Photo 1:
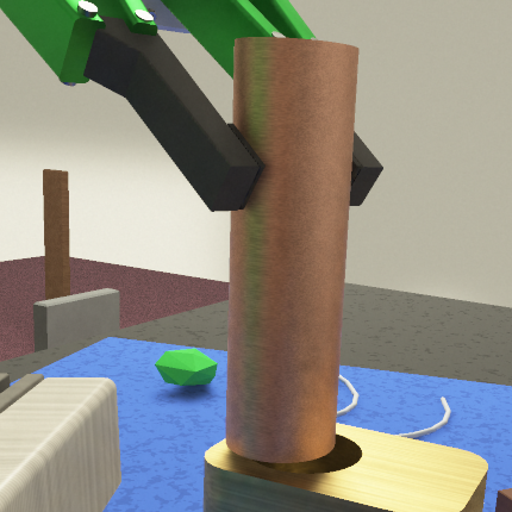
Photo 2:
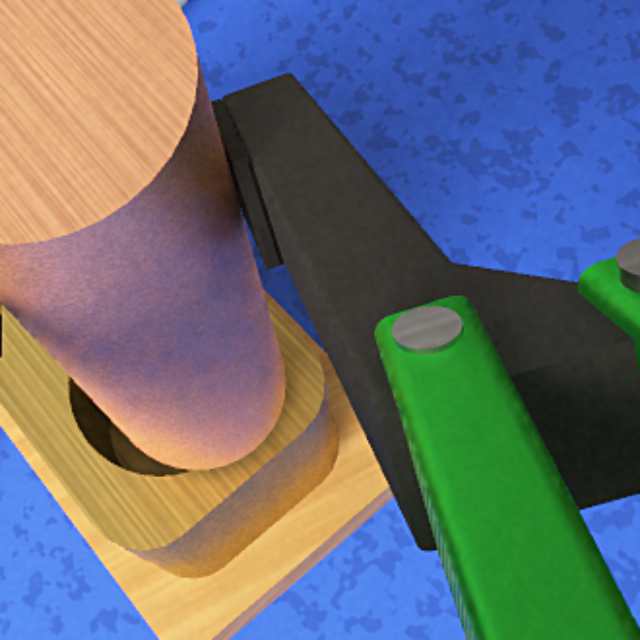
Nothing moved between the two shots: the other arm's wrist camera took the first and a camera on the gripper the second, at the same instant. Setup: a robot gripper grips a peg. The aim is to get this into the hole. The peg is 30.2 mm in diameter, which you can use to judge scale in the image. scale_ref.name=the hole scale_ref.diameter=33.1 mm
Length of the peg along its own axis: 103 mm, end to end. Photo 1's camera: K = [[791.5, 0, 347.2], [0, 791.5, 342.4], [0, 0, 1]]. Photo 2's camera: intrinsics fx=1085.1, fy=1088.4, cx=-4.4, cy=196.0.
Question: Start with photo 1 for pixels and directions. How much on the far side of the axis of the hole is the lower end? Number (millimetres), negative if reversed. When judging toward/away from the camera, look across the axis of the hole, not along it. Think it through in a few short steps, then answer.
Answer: Photo 1: lower end at [280, 440], hole at [303, 449]
Photo 2: lower end at [195, 380], hole at [158, 380]
Let g be the gap along the axis, d the offset away from photo 1's camera, and s the offset to the right in photo 1
s ≈ -6.6 mm
In photo 1 it looks 2.0 mm out along the axis: 0.93 g + 0.38 d + 0.01 s = 2.0
In photo 2 it looks 5.0 mm across the axis (right is positive): -0.88 d - 0.48 s = 5.0
Solving: g = 3.1 mm, d = -2.1 mm
Answer: -2.1
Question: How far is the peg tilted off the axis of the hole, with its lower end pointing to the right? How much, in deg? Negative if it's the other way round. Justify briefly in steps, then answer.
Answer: Lower end at [280, 440]
50 mm back along its center line: [288, 262]
If it were straight, that would be at [290, 261]
The difference has a component of 2.1 px to the left
At about 3.84 px/mm, that's 2.1 / 3.84 = 0.5 mm
Its top leans asin(0.5 / 50) = 1° that way, so its lower end points to the right
Answer: 1
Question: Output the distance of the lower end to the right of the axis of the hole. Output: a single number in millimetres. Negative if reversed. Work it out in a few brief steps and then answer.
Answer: Lower end at [280, 440], hole at [303, 449]
Gap along the axis ≈ 3.1 mm
Pushed straight in, it lands at [279, 451]
Its miss has a component of 23.7 px to the left
Scale that way ≈ 3.58 px/mm
Offset = 23.7 / 3.58 = 6.6 mm
Answer: -6.6
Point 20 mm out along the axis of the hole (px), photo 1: [307, 381]
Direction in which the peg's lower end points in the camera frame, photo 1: [-0.06, 0.96, 0.26]
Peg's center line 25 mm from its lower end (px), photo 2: [171, 338]
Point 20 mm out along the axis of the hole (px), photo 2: [135, 349]
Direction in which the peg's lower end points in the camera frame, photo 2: [0.30, 0.40, 0.86]
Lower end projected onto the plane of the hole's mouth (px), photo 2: [198, 385]
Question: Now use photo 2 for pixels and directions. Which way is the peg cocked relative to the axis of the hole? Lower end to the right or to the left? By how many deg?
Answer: Left, 1°
